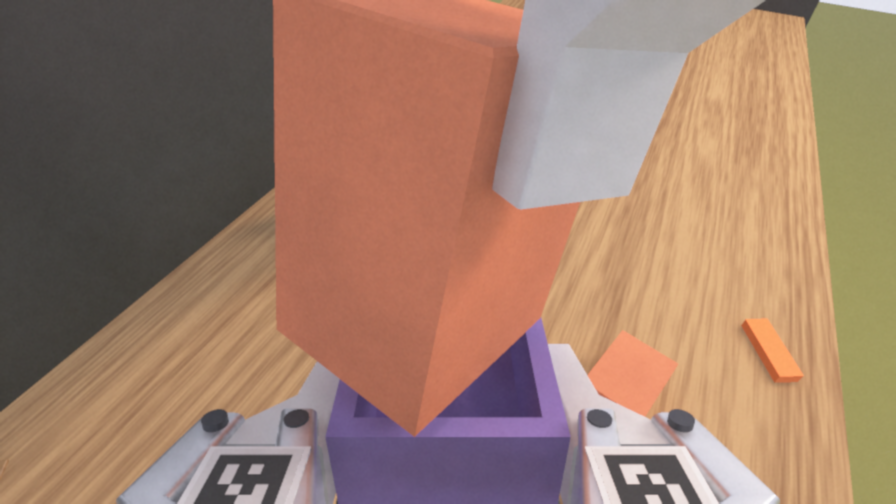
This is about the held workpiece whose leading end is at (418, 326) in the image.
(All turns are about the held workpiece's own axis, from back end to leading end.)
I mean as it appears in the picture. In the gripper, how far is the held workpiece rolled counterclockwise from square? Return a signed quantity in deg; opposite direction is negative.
26
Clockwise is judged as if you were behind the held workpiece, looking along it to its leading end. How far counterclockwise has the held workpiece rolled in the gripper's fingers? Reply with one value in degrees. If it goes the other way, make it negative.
26
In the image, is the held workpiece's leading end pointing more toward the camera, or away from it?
away
